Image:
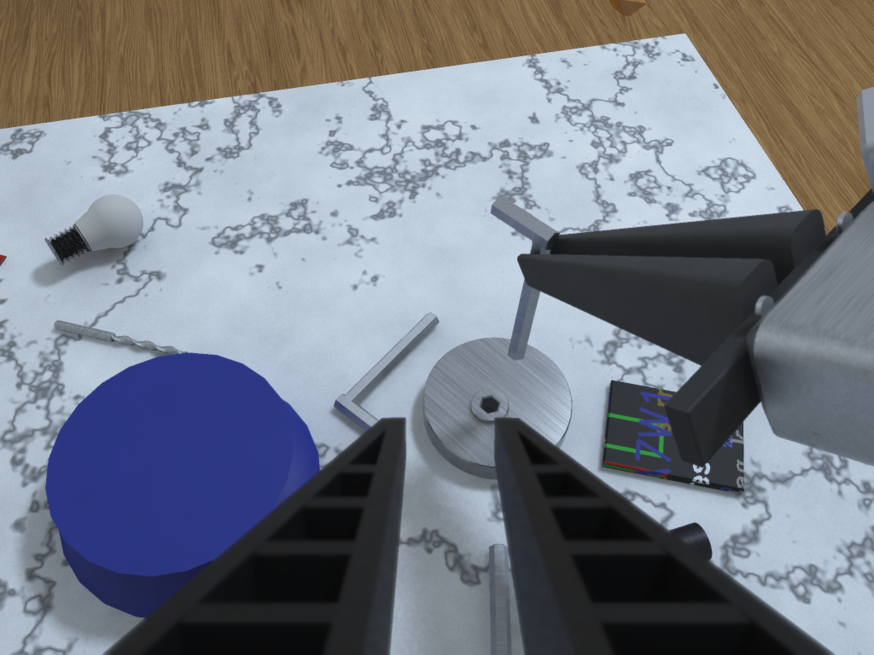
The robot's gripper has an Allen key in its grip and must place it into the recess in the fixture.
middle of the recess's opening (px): (490, 404)
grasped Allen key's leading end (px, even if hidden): (516, 354)
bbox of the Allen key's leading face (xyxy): [508, 348, 523, 360]
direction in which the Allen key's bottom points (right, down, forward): [-0.08, 0.68, 0.73]
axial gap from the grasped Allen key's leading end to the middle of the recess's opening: 28.9 mm
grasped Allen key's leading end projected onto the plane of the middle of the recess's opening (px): (508, 394)
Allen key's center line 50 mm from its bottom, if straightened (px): (532, 266)
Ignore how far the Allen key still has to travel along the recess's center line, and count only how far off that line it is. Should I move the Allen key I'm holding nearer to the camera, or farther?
I should move it nearer.
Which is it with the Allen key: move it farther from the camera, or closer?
Move it closer to the camera, 5.8 mm.
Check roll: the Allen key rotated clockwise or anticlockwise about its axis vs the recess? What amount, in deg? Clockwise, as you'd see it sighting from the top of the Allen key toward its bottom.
clockwise, 1 degree
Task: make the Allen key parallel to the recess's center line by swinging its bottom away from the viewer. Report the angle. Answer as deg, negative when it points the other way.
10
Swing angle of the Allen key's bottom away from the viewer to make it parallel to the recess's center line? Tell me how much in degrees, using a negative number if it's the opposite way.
10
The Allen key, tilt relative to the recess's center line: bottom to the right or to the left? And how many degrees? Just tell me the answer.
left, 2 degrees
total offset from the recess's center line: 8.7 mm
